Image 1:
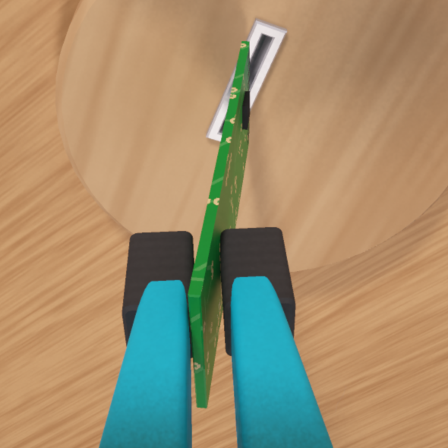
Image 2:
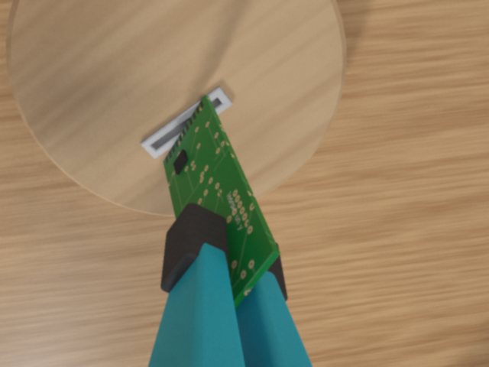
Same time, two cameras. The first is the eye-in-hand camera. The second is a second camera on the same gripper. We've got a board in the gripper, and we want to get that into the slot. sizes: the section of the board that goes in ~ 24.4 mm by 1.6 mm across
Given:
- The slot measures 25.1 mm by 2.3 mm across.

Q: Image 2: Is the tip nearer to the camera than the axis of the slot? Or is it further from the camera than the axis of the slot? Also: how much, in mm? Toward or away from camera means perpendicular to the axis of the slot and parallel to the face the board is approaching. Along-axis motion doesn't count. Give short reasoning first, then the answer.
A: Image 2: tip at (185, 129), slot at (186, 124)
Image 1: tip at (245, 93), slot at (244, 88)
Let g be the gap along the axis, d the offset away from image 2's camera, and s the offset to the right in image 2
s ≈ -0.2 mm
In image 2 it looks 1.4 mm out along the axis: 0.43 g + 0.9 d = 1.4
In image 1 it looks 1.1 mm out along the axis: 0.49 g - 0.77 d + 0.4 s = 1.1
Solving: g = 2.8 mm, d = 0.2 mm
Answer: further, 0.2 mm

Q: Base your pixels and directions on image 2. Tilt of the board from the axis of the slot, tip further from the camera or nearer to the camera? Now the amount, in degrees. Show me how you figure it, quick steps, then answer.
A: If it were straight, the board would be seen about 26° from end-on
It's seen about 29° from end-on
Its rear end leans 29 - 26 = 3° further from the camera, so its tip points nearer to the camera
Answer: nearer, 3°

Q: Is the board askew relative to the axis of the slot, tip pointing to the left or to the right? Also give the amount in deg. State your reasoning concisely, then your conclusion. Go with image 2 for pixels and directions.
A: Tip at (185, 129)
50 mm back along its center line: (221, 241)
If it were straight, that would be at (188, 237)
The difference has a component of 32.8 px to the right
At about 4.8 px/mm, that's 32.8 / 4.8 = 6.8 mm
Its rear end leans asin(6.8 / 50) = 8° that way, so its tip points to the left
Answer: left, 8°

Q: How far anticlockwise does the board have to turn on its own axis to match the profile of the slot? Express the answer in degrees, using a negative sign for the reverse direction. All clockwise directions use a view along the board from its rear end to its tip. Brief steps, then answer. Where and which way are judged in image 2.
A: Across its tip, its midline runs from (165, 162) to (206, 95)
Matched to the slot, that would run from (153, 154) to (218, 104)
So it's rolled about 21° anticlockwise
Answer: -21
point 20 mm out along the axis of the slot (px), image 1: (248, 140)
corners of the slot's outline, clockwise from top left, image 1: (262, 34), (272, 38), (228, 136), (218, 133)
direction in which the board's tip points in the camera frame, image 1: [0.11, -0.63, 0.77]
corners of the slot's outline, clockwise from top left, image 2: (150, 145), (217, 97), (222, 103), (155, 150)
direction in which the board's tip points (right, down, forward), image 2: [-0.25, -0.56, 0.79]
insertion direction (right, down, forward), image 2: [-0.11, -0.54, 0.84]
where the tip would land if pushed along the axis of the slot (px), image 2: (185, 125)
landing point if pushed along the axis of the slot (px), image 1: (245, 86)

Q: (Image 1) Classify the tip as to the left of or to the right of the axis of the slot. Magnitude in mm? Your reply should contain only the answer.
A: right, 0.1 mm
